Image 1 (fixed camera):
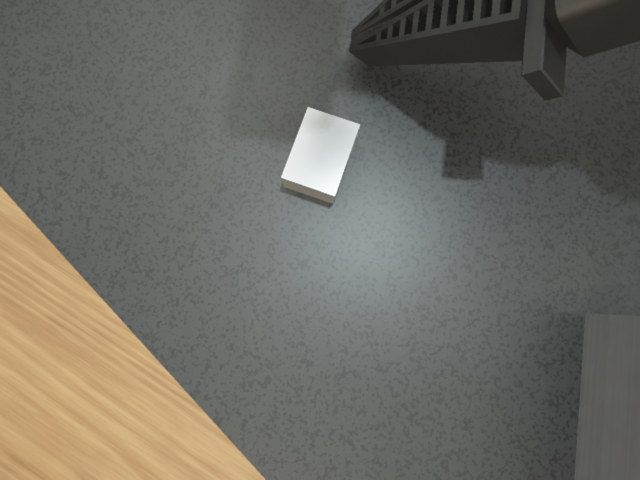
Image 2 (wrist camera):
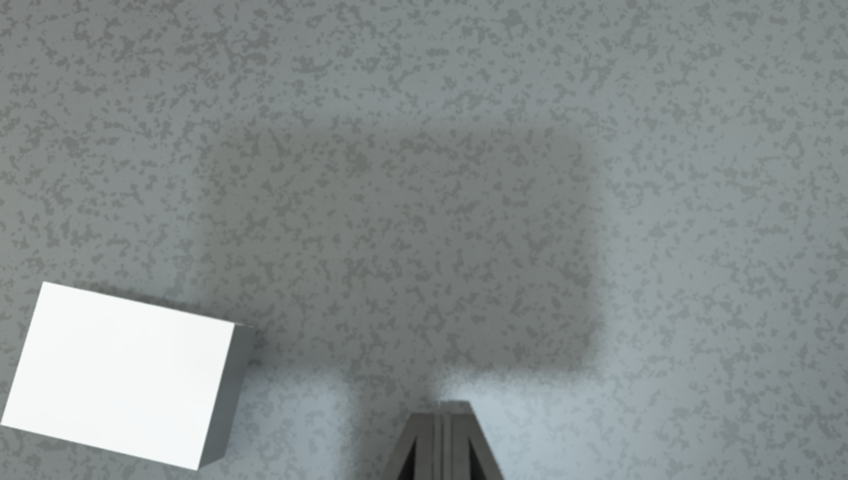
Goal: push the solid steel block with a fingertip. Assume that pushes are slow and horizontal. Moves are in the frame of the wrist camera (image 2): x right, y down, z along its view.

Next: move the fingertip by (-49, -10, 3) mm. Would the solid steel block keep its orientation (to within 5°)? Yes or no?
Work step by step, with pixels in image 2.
The push goes from (442, 442) to (162, 379).
In image 2, it goes mostly left.
The center of mass is at (137, 372).
The push's line passes through the center of mass.
Pushing left, through the center of mass, slides it with almost no turn.
Answer: Yes
